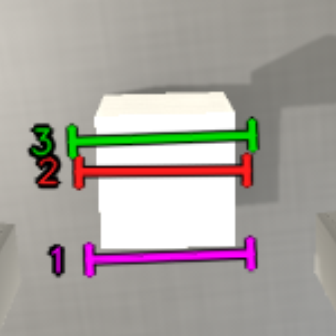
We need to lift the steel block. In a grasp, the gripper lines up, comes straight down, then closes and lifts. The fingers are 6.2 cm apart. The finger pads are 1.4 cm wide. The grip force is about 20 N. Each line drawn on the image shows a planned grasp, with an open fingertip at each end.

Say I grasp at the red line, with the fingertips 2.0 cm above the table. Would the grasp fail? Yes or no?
No
